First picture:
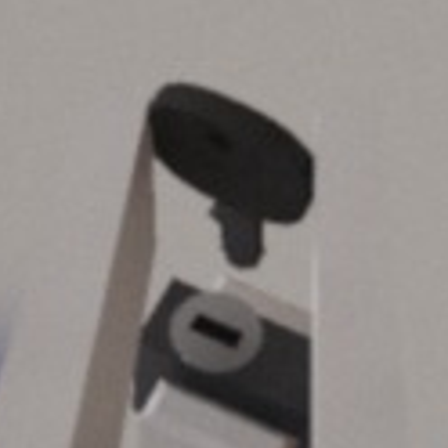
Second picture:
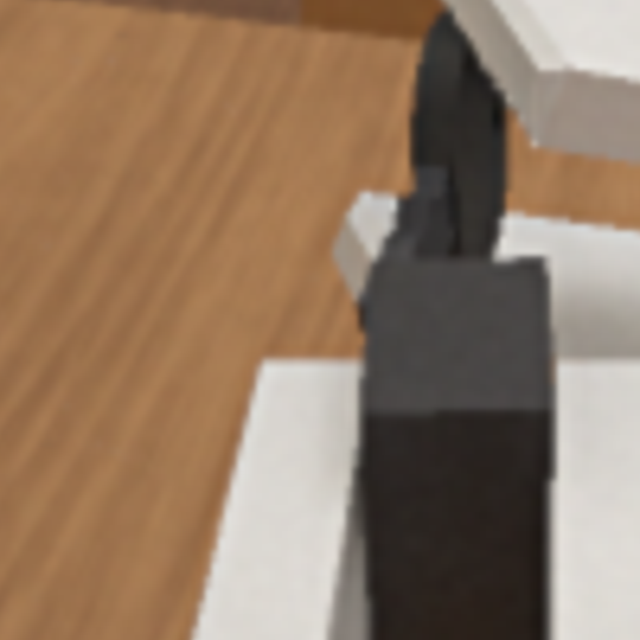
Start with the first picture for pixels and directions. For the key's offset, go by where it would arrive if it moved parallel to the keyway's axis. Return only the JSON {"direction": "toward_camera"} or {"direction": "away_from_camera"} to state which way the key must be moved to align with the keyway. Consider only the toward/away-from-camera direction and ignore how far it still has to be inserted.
{"direction": "toward_camera"}
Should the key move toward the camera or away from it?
toward
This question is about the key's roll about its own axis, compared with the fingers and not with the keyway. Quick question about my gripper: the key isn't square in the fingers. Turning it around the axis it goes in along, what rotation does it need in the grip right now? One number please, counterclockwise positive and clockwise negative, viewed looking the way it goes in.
25.6°
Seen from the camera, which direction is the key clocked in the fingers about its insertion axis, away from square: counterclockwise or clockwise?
clockwise
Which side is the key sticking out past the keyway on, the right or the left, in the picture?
right
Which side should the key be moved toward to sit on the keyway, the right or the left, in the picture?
left
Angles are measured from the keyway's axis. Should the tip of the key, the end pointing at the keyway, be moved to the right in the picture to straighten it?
No
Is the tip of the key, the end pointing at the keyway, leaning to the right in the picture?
Yes
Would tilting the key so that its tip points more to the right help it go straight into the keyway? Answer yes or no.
no
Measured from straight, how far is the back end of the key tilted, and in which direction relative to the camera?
10.4°, toward the camera
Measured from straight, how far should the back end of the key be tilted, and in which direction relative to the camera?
10.4°, away from the camera
